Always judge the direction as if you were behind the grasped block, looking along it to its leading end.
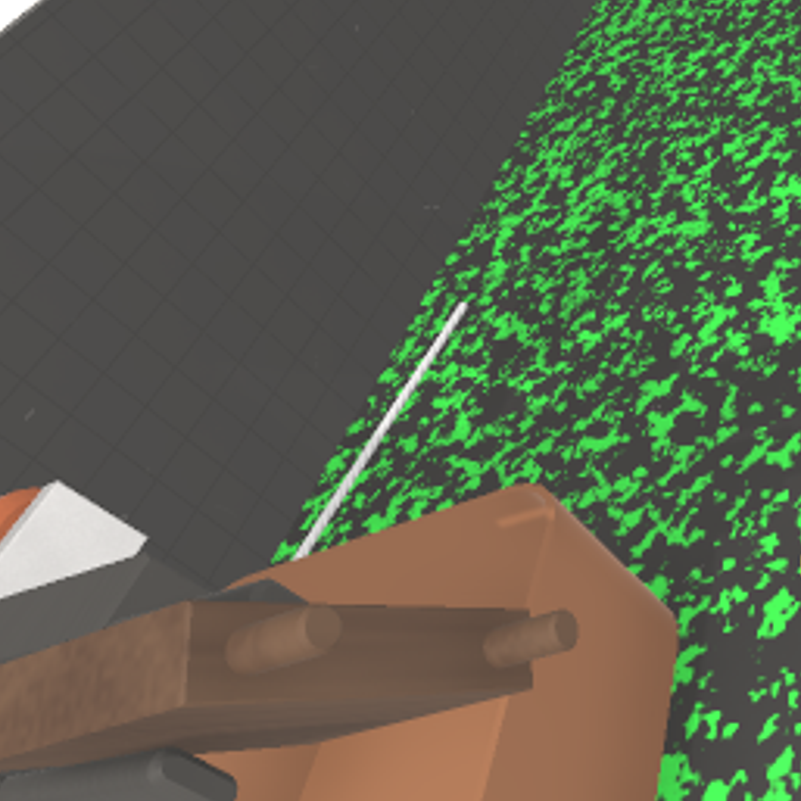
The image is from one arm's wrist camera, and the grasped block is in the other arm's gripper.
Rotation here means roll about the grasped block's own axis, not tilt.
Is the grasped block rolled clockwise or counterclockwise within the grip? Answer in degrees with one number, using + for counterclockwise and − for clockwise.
-28

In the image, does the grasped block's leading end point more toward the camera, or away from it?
toward

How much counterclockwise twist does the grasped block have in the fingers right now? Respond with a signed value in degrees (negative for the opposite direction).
-28
